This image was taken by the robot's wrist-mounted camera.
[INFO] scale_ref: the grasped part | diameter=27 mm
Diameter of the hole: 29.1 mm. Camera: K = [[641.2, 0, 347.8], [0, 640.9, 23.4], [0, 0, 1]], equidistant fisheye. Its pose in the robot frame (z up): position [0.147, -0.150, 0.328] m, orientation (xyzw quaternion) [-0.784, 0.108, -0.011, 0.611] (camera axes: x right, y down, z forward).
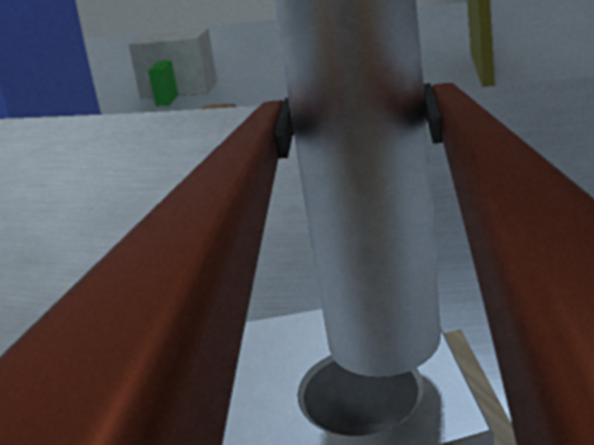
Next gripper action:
Tilt the grasped part's top 2° toward the camera, pivoting on its tip. Move the grasped part 7.6 mm left and 1.6 mm toward the camera. Then guide it straight in.
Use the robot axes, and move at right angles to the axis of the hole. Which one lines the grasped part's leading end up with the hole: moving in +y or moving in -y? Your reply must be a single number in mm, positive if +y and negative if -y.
-0.7
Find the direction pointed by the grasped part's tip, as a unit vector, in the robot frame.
[-0.01, -0.04, -1.00]
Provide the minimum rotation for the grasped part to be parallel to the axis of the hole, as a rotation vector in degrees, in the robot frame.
[2, -1, 0]
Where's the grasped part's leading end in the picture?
[384, 338]
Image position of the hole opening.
[360, 389]
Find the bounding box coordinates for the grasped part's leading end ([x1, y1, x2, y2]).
[328, 305, 440, 376]
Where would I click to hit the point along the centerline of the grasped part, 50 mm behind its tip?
[363, 153]
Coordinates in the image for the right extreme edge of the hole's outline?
[417, 381]
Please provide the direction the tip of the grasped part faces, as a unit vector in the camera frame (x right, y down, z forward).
[0.11, 0.97, 0.21]
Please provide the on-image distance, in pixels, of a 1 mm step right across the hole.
4.0
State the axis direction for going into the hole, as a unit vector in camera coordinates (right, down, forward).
[0.11, 0.96, 0.25]
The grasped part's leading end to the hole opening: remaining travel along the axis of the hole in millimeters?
15.4 mm
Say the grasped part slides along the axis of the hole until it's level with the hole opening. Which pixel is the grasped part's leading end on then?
[389, 380]
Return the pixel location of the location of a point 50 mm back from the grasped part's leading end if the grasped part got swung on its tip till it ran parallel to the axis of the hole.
[362, 157]
